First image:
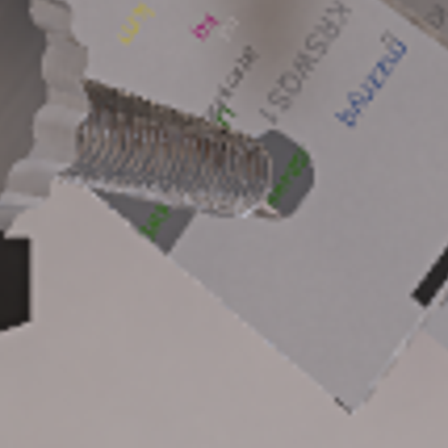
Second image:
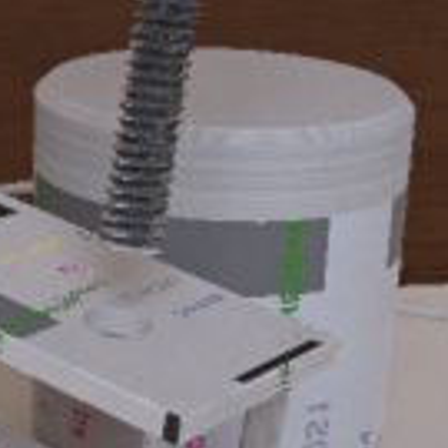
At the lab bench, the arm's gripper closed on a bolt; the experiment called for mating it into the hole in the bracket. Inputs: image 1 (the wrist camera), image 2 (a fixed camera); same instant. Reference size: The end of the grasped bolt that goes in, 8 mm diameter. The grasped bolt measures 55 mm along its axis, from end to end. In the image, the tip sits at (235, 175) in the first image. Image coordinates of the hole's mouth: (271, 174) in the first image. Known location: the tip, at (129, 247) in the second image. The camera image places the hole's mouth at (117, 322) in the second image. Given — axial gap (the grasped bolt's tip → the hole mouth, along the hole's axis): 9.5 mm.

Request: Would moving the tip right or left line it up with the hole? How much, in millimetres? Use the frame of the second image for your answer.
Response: left, 0.1 mm
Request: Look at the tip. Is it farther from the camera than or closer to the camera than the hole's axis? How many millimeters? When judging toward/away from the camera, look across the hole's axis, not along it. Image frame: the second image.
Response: farther, 0.7 mm
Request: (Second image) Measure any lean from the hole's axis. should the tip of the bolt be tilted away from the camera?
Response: yes
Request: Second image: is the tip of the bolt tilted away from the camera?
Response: no
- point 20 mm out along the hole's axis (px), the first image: (186, 194)
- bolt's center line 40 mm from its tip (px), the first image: (26, 116)
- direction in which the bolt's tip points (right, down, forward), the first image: [0.42, 0.15, 0.90]
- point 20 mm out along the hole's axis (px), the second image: (140, 164)
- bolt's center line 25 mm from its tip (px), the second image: (164, 30)
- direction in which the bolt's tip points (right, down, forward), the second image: [-0.16, 0.93, 0.33]
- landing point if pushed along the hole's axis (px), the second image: (119, 320)
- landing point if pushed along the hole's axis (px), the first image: (273, 167)
